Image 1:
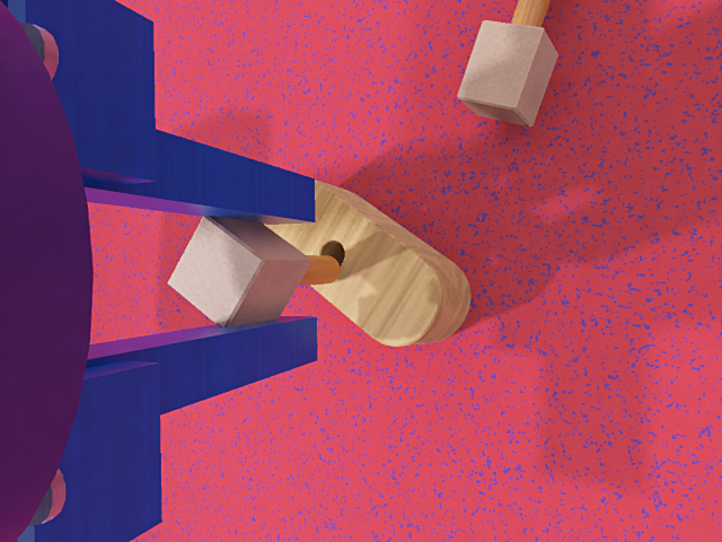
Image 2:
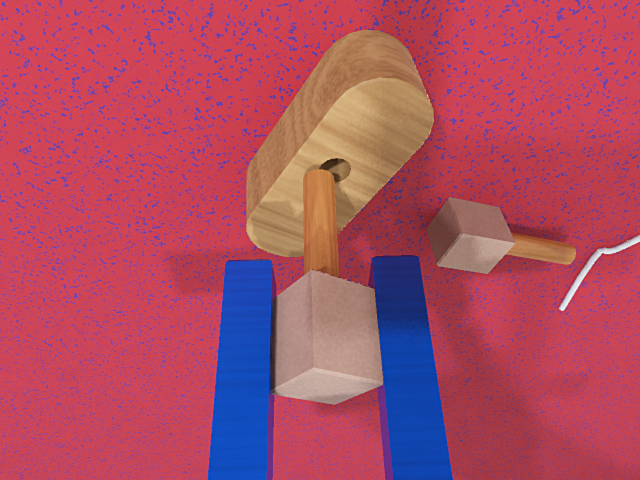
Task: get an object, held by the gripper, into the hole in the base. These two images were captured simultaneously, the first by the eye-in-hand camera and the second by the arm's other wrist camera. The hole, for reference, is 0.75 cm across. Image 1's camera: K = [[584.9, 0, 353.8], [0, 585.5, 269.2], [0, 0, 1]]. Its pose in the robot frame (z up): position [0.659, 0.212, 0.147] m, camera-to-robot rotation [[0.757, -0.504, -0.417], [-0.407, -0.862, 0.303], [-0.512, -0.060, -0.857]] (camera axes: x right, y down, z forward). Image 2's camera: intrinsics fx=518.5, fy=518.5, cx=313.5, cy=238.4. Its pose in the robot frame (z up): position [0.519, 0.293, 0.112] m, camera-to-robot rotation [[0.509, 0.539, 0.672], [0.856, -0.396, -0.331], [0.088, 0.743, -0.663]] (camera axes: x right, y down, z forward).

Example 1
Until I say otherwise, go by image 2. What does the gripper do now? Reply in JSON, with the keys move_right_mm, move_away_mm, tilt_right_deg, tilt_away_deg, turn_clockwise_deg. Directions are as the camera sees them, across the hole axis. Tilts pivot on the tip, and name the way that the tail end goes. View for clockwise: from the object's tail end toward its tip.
{"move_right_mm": 4.1, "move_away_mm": 0.4, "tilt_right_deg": 5, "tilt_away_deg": -8, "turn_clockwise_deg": 0}
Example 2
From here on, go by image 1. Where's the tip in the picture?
(327, 269)
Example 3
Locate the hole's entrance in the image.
(331, 254)
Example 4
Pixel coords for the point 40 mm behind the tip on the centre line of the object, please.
(239, 271)
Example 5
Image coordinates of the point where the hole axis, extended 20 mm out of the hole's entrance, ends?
(284, 247)
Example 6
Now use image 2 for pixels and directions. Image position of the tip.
(318, 179)
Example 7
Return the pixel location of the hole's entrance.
(335, 171)
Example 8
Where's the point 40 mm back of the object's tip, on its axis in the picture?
(324, 344)
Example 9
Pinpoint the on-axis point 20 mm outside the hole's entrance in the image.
(346, 235)
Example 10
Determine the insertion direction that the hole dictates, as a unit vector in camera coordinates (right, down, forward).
[-0.09, -0.74, 0.66]
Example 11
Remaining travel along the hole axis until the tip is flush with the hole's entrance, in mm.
2 mm
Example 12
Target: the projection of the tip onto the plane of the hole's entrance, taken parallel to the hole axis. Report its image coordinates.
(317, 173)
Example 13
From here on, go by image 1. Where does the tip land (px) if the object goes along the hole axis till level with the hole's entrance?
(331, 270)
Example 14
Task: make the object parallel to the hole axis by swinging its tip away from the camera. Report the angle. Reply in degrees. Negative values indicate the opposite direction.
-9
